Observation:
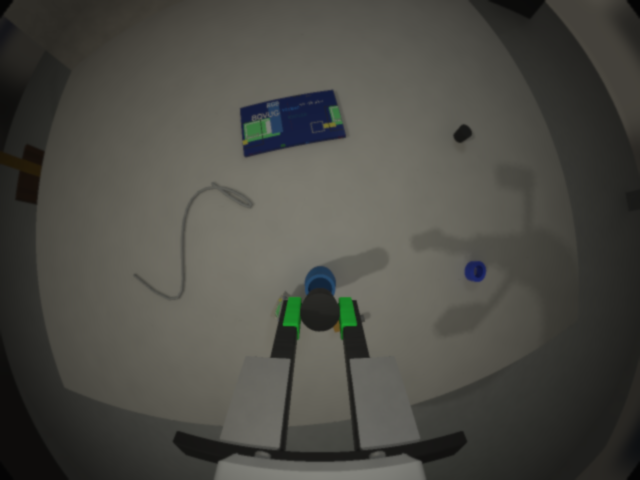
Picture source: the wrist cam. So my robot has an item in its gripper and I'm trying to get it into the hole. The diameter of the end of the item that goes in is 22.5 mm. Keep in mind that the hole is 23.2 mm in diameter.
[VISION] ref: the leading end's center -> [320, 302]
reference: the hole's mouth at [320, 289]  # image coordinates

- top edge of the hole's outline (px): [320, 277]
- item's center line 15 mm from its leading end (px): [320, 307]
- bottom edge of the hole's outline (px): [320, 301]
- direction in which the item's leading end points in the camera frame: [0.00, 0.02, 1.00]

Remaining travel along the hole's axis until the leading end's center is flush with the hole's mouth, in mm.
Unclear from nearly end-on: roughly 45 to 69 mm. A look from the side would settle it.
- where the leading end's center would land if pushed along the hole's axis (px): [320, 289]
